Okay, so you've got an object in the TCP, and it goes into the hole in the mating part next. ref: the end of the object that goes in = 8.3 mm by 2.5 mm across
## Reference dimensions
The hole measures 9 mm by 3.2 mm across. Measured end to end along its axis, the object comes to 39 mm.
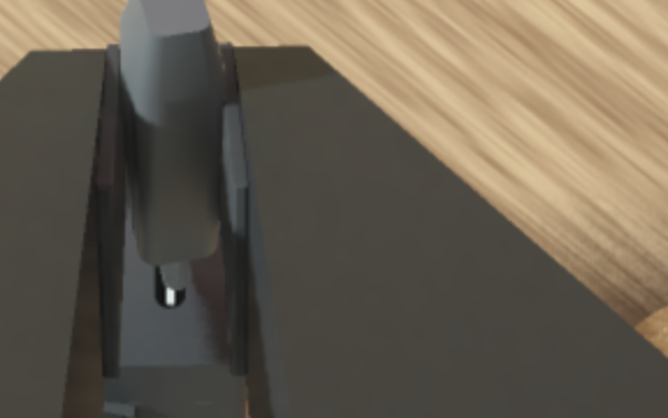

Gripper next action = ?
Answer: Roll the object 11.5 deg clockwise, as seen from its rear end. Then slide it straight in.

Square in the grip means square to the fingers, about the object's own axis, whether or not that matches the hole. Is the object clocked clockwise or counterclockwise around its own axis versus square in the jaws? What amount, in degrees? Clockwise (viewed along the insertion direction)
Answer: 11.5 deg counterclockwise
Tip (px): (169, 256)
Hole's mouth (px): (169, 270)
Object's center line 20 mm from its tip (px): (171, 141)
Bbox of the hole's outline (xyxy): [154, 234, 185, 308]
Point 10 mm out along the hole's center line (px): (168, 214)
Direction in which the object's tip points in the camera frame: [-0.01, 0.68, 0.74]
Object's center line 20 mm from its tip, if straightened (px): (167, 136)
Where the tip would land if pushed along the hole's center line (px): (169, 270)
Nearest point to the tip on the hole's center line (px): (169, 256)
